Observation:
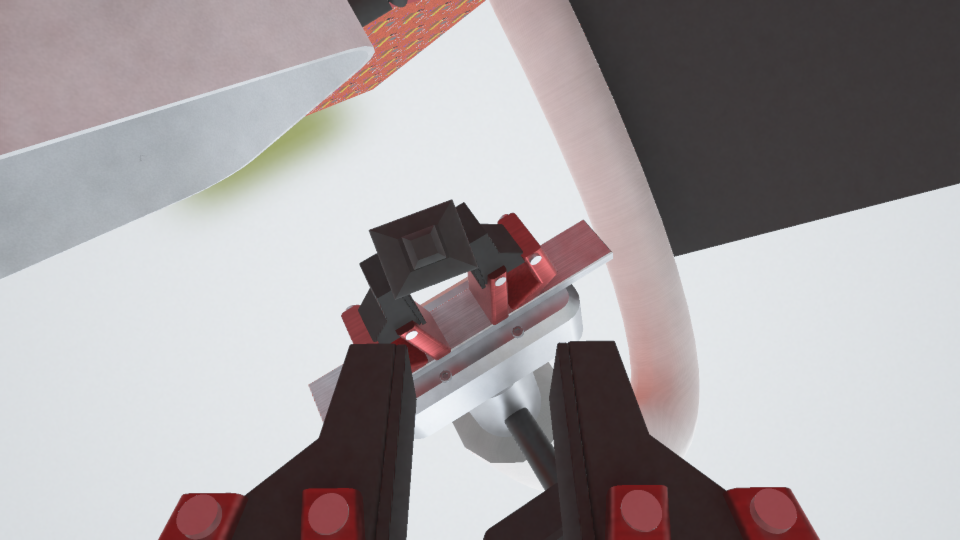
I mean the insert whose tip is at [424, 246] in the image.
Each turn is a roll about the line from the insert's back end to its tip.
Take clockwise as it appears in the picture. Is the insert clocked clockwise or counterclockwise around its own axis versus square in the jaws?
Clockwise
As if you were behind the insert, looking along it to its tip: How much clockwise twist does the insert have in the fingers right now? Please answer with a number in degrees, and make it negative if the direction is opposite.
-9.9
